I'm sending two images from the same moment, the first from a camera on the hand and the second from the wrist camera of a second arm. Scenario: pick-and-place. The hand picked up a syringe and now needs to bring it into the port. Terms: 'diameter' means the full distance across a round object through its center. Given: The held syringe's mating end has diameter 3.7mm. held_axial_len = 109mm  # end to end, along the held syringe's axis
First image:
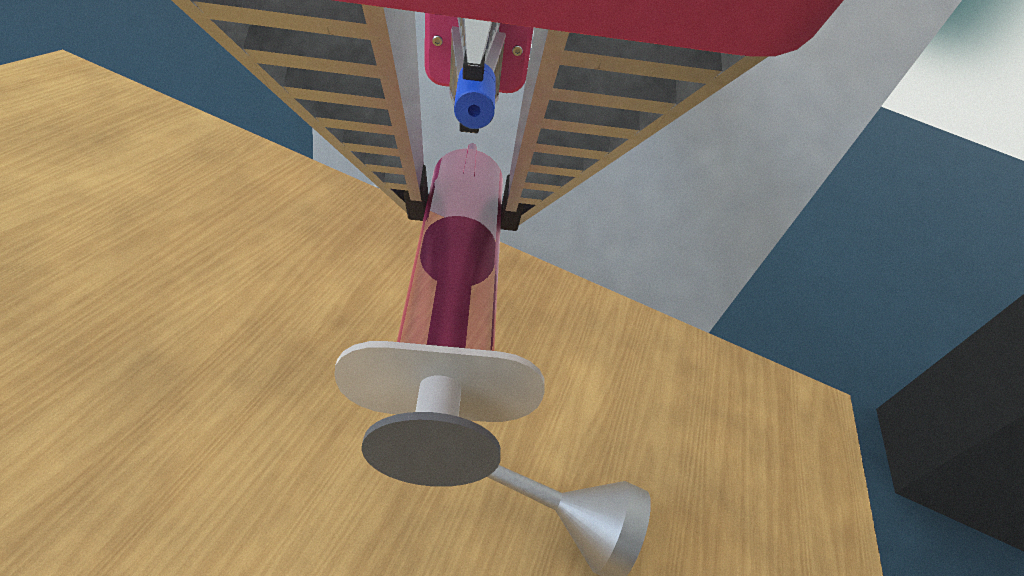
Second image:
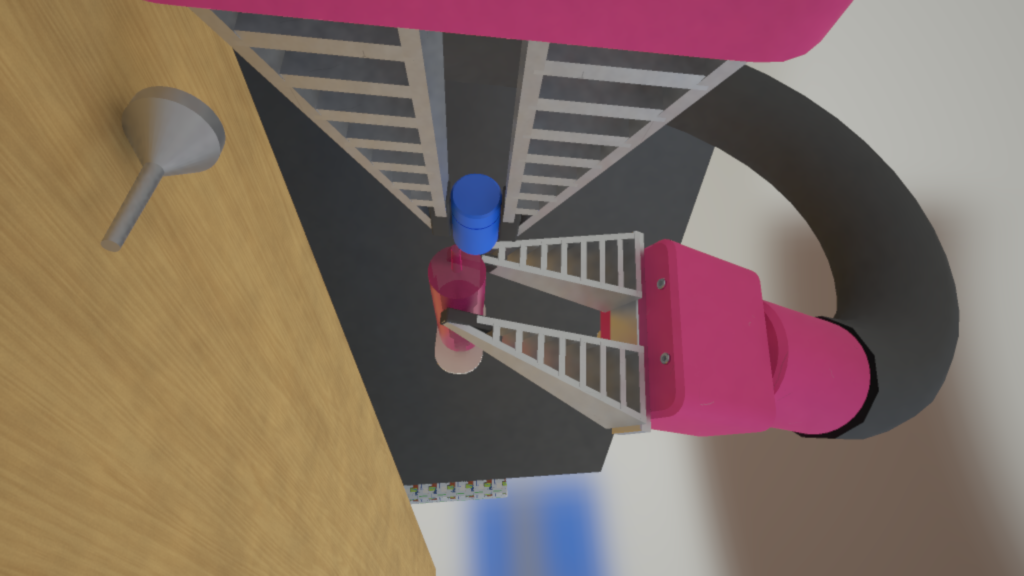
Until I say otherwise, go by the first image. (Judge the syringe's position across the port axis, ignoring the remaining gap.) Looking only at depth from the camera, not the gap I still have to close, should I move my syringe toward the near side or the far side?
Toward the near side.
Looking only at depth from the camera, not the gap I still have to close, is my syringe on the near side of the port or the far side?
It's on the far side.
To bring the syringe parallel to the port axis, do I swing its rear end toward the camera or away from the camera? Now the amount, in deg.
Away, 0.1°
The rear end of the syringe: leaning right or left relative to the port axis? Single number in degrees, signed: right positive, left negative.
-1.3
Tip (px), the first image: [472, 147]
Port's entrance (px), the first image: [474, 110]
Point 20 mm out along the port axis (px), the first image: [471, 141]
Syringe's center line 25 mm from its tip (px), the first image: [466, 191]
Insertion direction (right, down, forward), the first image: [0.00, -0.72, 0.69]
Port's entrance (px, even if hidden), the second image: [475, 234]
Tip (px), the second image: [455, 248]
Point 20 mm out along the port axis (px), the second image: [474, 260]
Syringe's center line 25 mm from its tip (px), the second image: [457, 277]
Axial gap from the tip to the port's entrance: 12 mm
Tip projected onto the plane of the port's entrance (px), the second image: [454, 232]
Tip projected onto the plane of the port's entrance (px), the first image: [474, 128]
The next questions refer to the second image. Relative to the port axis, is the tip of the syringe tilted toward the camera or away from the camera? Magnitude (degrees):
Away, 1.3°
